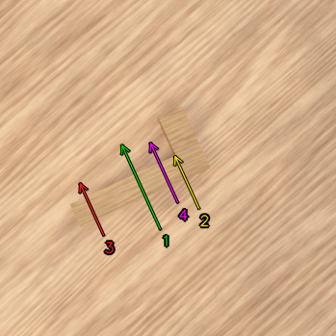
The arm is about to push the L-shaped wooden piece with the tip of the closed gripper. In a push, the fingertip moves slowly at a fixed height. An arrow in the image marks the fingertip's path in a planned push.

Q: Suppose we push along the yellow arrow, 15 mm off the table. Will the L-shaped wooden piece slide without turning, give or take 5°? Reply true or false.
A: false
